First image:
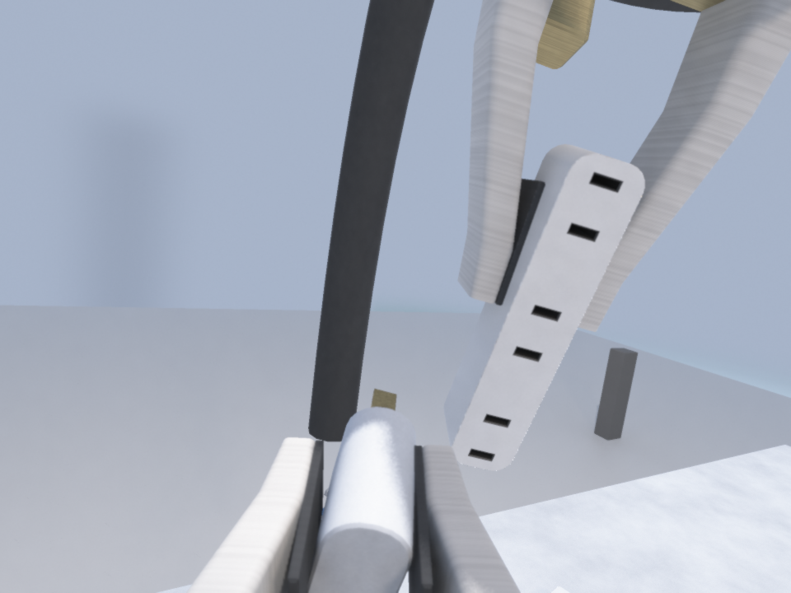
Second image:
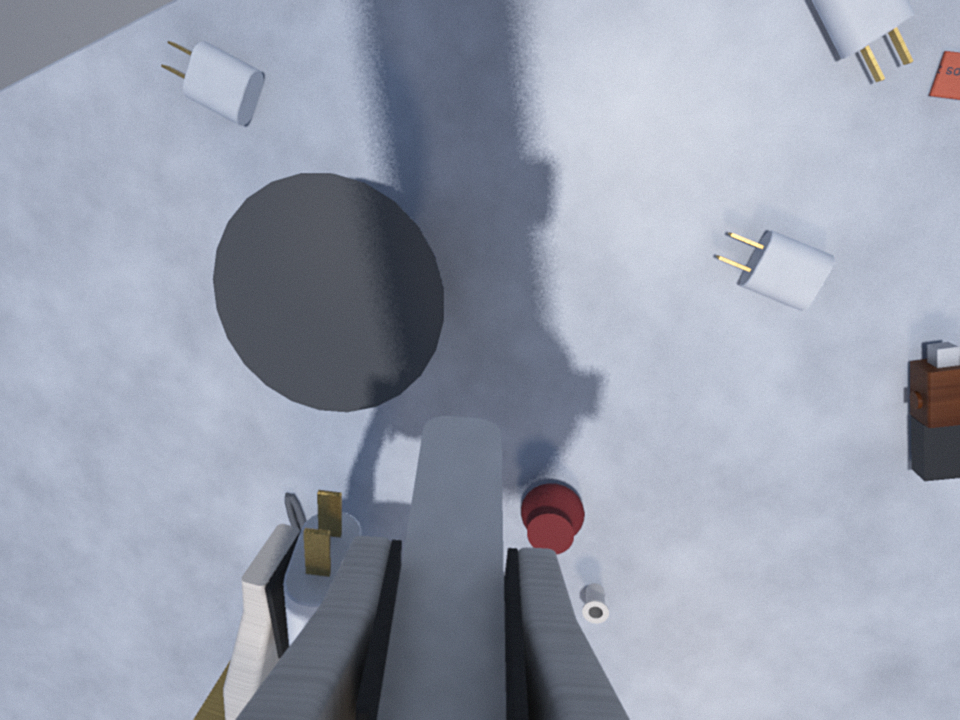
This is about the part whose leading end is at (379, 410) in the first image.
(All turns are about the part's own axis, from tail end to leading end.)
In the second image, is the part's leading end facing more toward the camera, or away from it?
Toward
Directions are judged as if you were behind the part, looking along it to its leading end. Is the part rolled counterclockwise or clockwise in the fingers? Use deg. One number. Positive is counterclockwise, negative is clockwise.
-12
